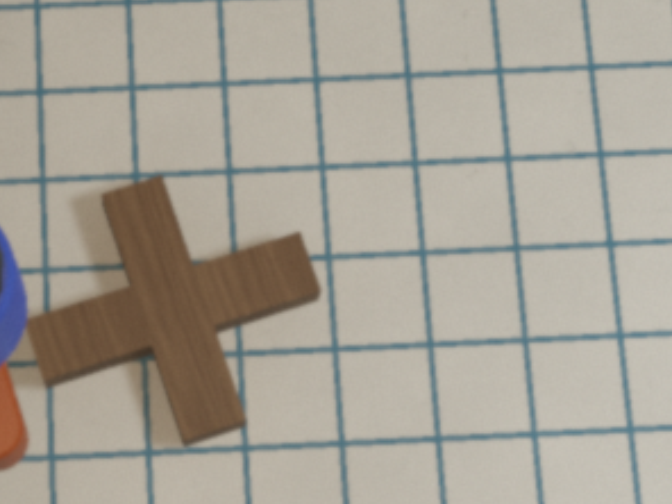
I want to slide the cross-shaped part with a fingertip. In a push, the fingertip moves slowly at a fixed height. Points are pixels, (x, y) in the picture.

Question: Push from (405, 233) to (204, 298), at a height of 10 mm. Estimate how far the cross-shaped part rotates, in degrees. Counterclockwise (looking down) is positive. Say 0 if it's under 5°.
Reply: 0
